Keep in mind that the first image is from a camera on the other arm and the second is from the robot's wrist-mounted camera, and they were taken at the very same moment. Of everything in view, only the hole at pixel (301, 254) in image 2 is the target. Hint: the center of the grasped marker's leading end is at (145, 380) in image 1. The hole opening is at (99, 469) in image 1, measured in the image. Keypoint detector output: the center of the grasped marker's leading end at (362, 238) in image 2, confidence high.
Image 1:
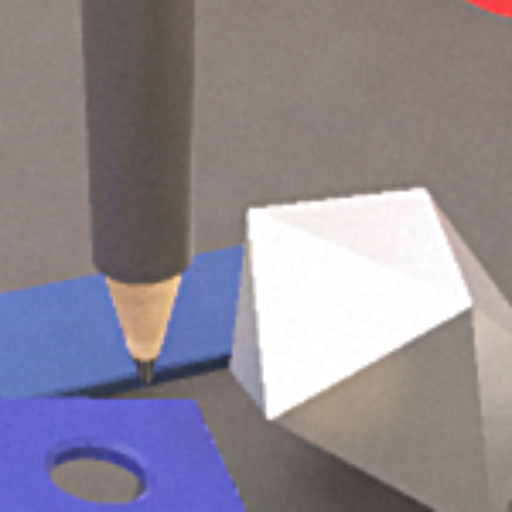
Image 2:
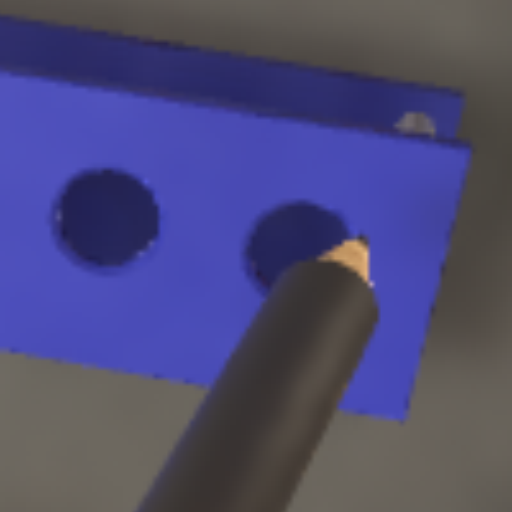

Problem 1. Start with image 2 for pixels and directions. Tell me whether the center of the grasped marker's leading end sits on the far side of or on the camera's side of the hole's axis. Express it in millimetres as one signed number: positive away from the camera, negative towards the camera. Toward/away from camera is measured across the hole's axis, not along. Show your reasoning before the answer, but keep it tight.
Image 2: leading end at (362, 238), hole at (301, 254)
Image 1: leading end at (145, 380), hole at (99, 469)
Let g be the gap along the axis, d the offset away from image 2's camera, and s the offset to the right in image 2
s ≈ 7.7 mm
In image 2 it looks -2.2 mm out along the axis: 0.37 g + 0.93 d - 0.03 s = -2.2
In image 1 it looks 13.1 mm out along the axis: 0.82 g - 0.5 d + 0.28 s = 13.1
Solving: g = 9.7 mm, d = -6.0 mm
=> -6.0
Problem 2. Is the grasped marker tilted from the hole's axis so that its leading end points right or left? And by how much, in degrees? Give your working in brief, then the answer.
Leading end at (362, 238)
50 mm back along its center line: (259, 425)
If it were straight, that would be at (365, 414)
The difference has a component of 105.6 px left
At about 9.63 px/mm, that's 105.6 / 9.63 = 11.0 mm
Its back end leans asin(11.0 / 50) = 13° that way, so its leading end points right
=> Right, 13°
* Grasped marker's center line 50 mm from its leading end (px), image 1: (138, 51)
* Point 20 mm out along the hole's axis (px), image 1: (123, 345)
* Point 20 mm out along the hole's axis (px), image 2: (297, 315)
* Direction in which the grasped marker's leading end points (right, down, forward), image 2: [0.36, -0.49, 0.79]
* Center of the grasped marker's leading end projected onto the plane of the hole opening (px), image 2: (361, 211)
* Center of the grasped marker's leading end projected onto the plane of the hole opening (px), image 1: (133, 438)
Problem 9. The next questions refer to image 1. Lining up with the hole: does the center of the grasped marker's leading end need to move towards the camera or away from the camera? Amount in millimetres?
Towards, 9.0 mm
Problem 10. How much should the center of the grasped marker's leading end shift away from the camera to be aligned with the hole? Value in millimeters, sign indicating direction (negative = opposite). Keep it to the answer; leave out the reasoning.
-9.0
